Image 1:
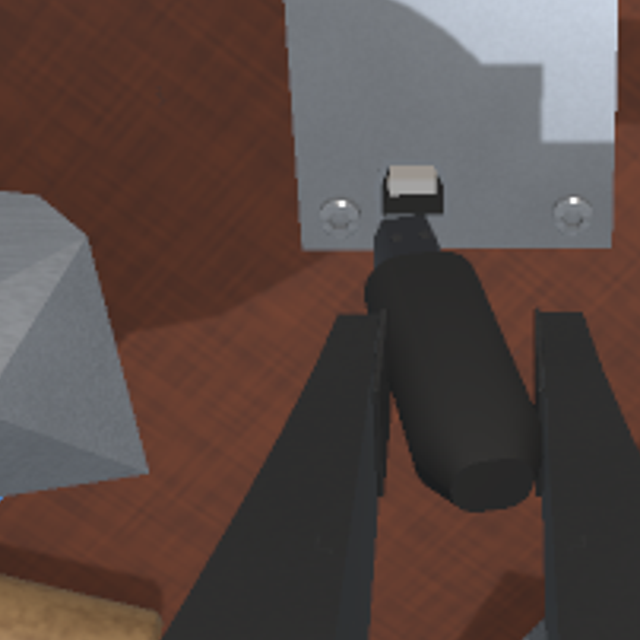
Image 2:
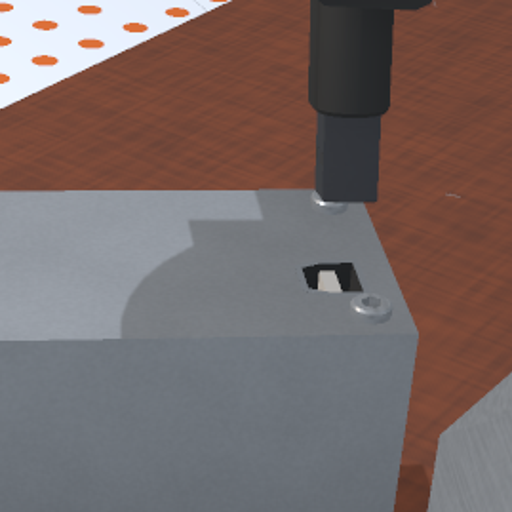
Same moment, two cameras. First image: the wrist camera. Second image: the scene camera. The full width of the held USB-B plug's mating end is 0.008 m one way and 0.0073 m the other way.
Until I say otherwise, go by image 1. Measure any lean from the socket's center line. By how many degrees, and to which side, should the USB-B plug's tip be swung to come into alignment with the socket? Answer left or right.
12.3 degrees, right
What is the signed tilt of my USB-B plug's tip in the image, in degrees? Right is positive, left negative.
-12.3°
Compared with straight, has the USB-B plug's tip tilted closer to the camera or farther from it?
Farther from the camera.
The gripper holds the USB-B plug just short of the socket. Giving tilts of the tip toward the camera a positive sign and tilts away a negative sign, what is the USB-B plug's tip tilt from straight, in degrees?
-2.7°
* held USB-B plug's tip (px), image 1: [403, 241]
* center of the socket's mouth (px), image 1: [412, 190]
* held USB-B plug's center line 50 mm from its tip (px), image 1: [485, 467]
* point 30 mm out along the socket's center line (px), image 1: [401, 308]
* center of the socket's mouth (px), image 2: [331, 277]
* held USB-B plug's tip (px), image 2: [344, 195]
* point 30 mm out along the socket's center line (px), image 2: [353, 76]
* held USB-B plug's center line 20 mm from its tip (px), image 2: [350, 46]
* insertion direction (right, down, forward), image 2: [-0.06, 0.82, 0.57]
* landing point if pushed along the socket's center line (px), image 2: [335, 279]
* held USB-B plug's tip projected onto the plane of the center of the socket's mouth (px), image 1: [408, 193]
